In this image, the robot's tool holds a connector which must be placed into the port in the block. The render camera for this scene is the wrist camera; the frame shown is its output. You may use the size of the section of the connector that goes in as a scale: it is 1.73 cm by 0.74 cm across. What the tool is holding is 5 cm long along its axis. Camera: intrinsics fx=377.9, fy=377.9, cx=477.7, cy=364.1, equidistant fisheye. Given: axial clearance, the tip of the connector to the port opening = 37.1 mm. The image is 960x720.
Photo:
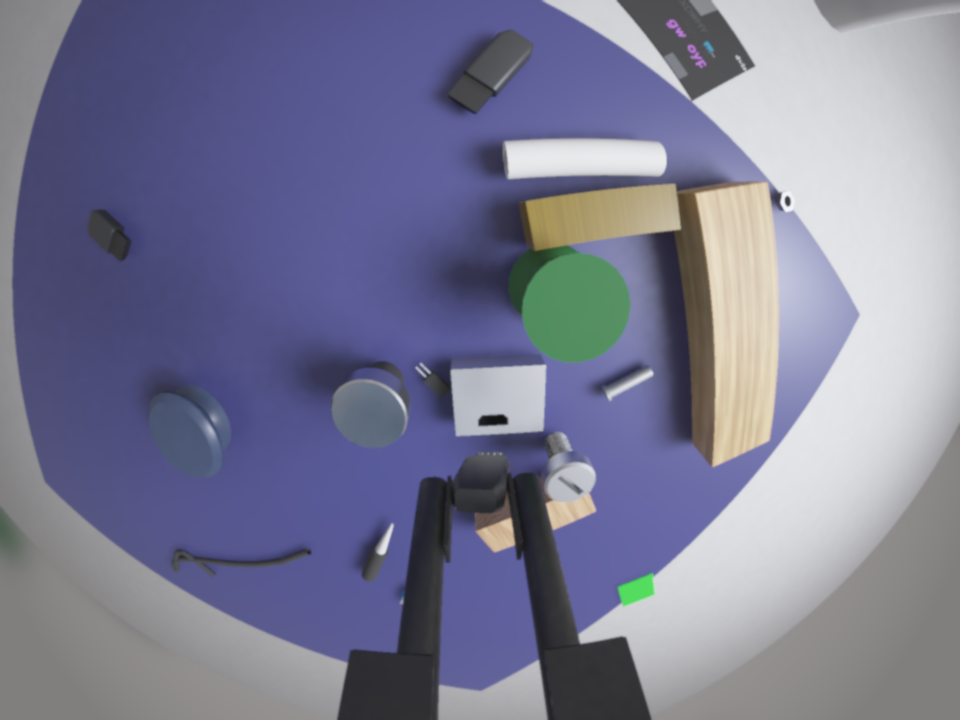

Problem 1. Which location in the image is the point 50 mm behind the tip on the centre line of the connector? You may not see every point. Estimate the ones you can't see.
(475, 500)
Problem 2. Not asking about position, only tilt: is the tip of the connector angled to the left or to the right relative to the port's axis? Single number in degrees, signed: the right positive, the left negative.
+8
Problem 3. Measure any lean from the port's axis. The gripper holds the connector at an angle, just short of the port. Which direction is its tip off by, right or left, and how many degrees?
Right, 8 degrees
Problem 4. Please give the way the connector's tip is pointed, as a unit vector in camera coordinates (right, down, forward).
[0.14, -0.07, 0.99]
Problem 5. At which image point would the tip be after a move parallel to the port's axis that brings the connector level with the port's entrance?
(486, 420)
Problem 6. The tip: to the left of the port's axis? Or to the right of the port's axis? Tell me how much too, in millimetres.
Left, 4 mm
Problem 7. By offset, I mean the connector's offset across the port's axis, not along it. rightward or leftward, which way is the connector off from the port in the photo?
leftward
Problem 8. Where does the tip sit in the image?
(490, 459)
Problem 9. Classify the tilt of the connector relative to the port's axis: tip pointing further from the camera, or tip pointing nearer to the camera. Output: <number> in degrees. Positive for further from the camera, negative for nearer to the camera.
+20
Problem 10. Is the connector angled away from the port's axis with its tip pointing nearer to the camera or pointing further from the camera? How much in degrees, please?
Further, 20°
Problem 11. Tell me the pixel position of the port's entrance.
(493, 420)
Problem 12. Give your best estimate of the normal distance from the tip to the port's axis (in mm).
4 mm
